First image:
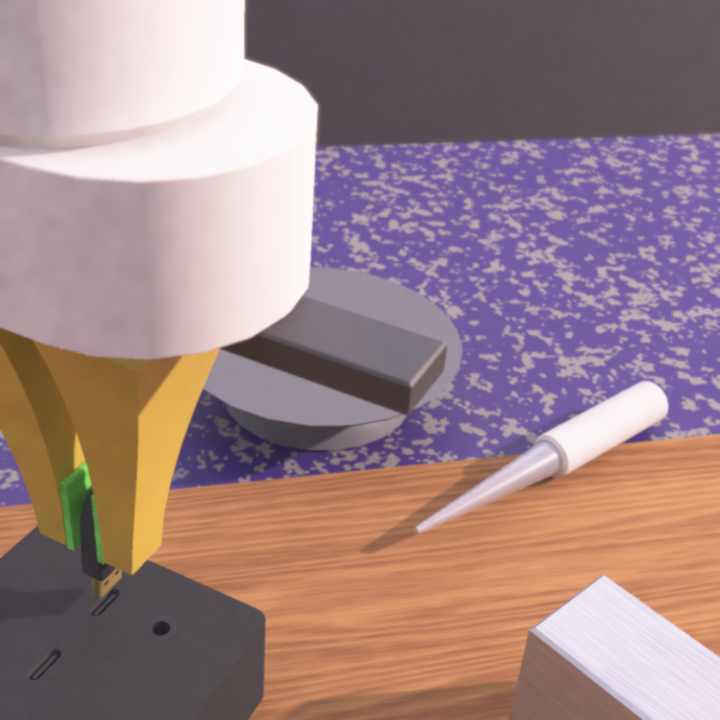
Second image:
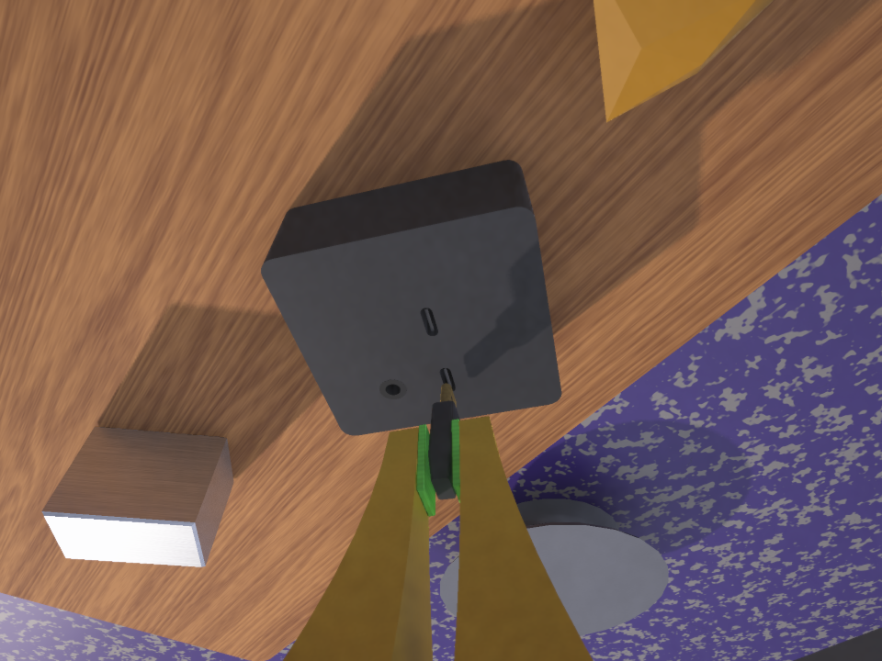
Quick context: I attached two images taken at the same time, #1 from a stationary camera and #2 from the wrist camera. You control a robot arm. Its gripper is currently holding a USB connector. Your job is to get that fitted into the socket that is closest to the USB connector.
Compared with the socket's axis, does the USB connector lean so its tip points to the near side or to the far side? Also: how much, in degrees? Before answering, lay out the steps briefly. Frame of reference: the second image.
If it were straight, the USB connector would be seen about 45° from end-on
It's seen about 46° from end-on
Its rear end leans 46 - 45 = 1° to the far side, so its tip points to the near side
Final answer: Near side, 1 deg
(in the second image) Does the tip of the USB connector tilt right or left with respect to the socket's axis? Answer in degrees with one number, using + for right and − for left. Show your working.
Tip at (448, 394)
20 mm back along its center line: (445, 458)
If it were straight, that would be at (449, 457)
The difference has a component of 4.6 px left
At about 4.44 px/mm, that's 4.6 / 4.44 = 1.0 mm
Its rear end leans asin(1.0 / 20) = 3° that way, so its tip points right
Final answer: 3
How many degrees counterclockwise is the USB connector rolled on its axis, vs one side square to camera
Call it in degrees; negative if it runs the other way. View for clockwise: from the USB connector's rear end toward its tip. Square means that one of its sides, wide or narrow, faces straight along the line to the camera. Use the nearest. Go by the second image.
15
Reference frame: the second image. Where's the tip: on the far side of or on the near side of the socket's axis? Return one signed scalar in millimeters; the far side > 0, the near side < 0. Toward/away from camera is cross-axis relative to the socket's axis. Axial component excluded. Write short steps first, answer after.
The second image: tip at (448, 394), socket at (447, 380)
The first image: tip at (107, 585), socket at (104, 602)
Let g be the gap along the axis, d the offset away from the second image's camera, and s the offset to the right in the second image
s ≈ 0.2 mm
In the second image it looks 3.6 mm out along the axis: 0.69 g + 0.72 d = 3.6
In the first image it looks 0.8 mm across the axis (right is positive): 0.81 d - 0.58 s = 0.8
Solving: g = 4.0 mm, d = 1.1 mm
Final answer: 1.1
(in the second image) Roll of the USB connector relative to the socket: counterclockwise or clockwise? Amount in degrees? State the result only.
0 deg
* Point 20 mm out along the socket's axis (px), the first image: (98, 534)
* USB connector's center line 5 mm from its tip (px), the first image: (106, 569)
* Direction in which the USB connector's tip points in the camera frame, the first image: [-0.12, 0.81, 0.58]
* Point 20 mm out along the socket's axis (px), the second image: (448, 440)
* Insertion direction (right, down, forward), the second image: [0.00, -0.62, 0.78]
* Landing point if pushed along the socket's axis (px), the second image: (448, 383)
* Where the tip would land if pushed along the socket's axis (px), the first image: (108, 598)
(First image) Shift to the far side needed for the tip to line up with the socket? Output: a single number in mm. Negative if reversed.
-0.9
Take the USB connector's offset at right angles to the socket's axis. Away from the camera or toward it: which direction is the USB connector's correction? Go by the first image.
Toward the camera.
